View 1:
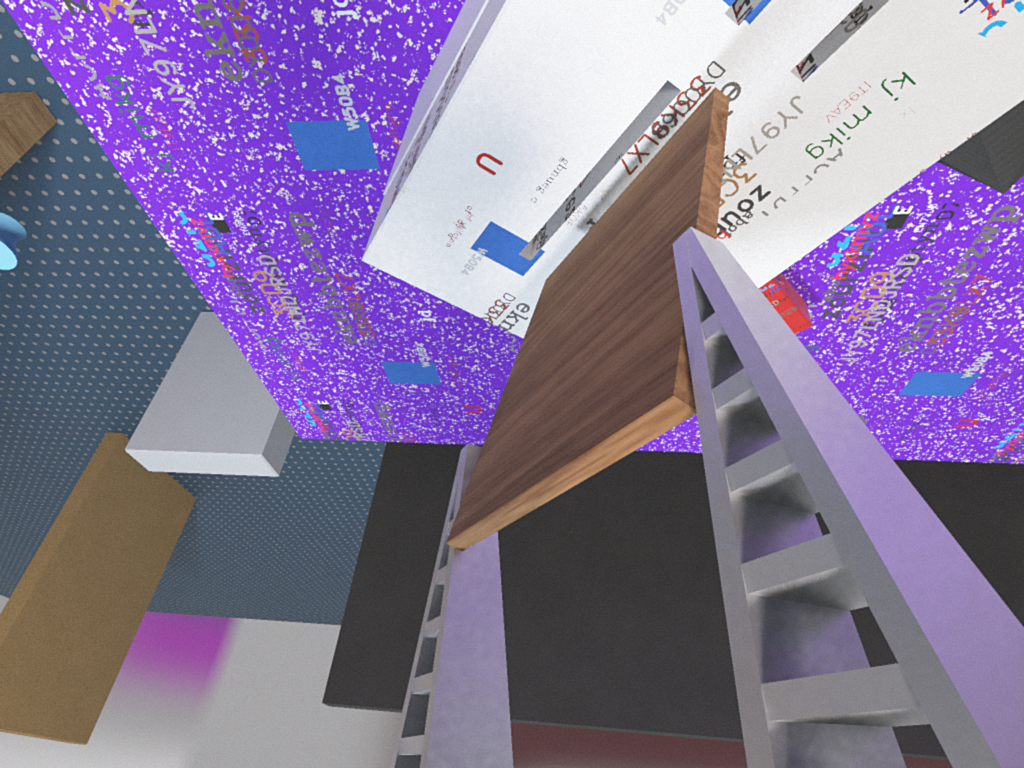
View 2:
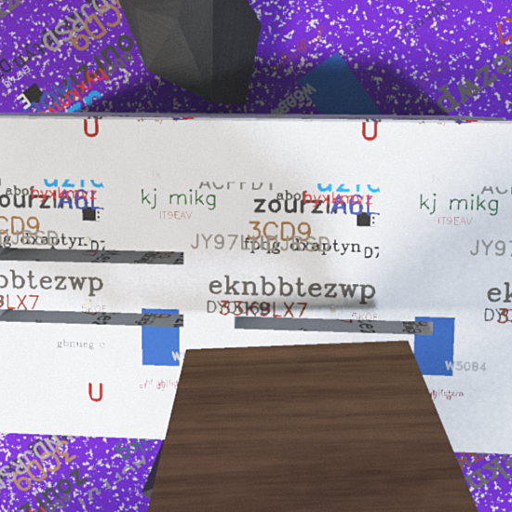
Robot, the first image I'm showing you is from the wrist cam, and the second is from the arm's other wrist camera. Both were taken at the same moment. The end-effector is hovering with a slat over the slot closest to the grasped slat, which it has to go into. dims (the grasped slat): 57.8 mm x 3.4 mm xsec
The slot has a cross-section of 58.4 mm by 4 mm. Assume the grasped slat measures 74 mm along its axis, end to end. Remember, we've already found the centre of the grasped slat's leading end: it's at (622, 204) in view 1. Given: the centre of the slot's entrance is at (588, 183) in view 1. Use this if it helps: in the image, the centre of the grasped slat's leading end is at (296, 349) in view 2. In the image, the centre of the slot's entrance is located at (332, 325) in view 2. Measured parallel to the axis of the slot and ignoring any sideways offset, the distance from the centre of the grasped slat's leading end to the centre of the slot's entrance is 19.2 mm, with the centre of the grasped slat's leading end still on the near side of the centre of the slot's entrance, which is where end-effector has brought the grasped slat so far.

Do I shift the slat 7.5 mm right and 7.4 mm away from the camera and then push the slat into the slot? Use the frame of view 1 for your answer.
No. That move goes the wrong way. Tilt the slat's rear end 10° right and 5° away from the camera, pivoting on its leading end. Roll it 3° clockwise, as seen from its rear end. Shift the slat 7.5 mm left and 7.4 mm away from the camera. Then slide it straight in.
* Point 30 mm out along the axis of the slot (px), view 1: (588, 266)
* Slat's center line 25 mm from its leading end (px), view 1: (601, 276)
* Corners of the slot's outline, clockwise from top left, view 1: (667, 79), (681, 90), (530, 260), (518, 254)
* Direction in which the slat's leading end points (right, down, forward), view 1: [0.27, -0.74, 0.62]
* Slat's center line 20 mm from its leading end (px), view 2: (301, 404)
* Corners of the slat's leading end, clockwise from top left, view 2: (186, 348), (407, 339), (407, 351), (187, 359)
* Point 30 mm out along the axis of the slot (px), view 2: (340, 374)
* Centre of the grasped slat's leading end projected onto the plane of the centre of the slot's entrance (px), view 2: (296, 321)
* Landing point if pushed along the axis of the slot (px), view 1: (619, 153)
